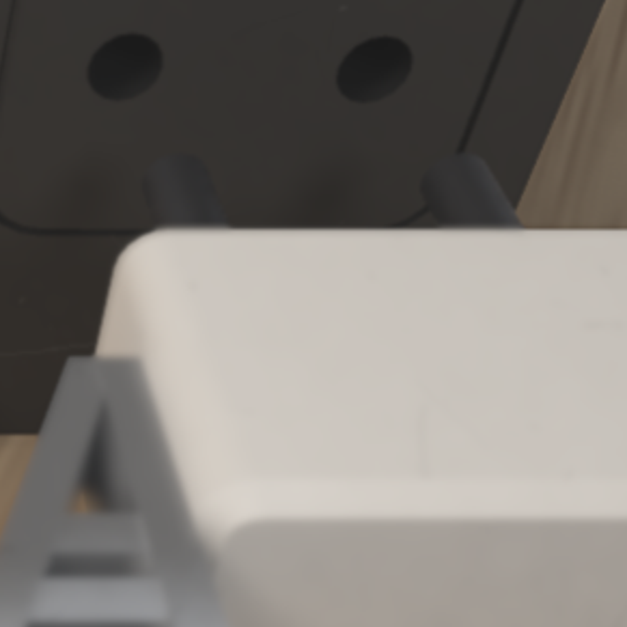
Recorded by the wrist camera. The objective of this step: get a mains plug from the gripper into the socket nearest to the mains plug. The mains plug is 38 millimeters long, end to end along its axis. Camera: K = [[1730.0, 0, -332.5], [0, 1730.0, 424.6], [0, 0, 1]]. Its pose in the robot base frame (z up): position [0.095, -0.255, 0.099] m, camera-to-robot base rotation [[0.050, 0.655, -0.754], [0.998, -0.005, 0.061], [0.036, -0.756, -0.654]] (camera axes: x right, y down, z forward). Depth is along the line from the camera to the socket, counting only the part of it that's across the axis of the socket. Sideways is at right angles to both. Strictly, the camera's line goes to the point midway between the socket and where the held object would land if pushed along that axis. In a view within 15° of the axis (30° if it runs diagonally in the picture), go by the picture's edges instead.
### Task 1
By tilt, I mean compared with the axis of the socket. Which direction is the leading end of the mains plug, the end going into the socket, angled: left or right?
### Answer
right
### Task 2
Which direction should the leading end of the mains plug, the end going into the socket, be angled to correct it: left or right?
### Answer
left
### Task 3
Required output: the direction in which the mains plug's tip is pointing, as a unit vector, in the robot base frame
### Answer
[-1.00, 0.05, 0.04]
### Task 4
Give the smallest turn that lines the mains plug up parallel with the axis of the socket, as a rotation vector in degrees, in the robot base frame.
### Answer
[0, -2, 2]
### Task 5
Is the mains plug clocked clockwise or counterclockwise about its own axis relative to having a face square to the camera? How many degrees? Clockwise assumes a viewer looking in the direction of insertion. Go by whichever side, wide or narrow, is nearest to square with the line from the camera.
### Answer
clockwise, 33 degrees
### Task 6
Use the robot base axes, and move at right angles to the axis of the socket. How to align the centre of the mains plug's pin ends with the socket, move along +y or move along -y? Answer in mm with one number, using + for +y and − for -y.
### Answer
+0.1
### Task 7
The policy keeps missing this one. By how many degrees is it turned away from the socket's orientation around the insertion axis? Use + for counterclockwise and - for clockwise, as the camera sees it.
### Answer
2°
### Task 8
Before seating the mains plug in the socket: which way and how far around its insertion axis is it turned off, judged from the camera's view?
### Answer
counterclockwise 2°
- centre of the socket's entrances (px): (250, 68)
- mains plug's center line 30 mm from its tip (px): (458, 486)
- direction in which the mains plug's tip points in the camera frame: [0.00, -0.68, 0.73]
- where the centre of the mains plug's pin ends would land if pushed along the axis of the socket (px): (248, 69)
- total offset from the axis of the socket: 0.1 mm
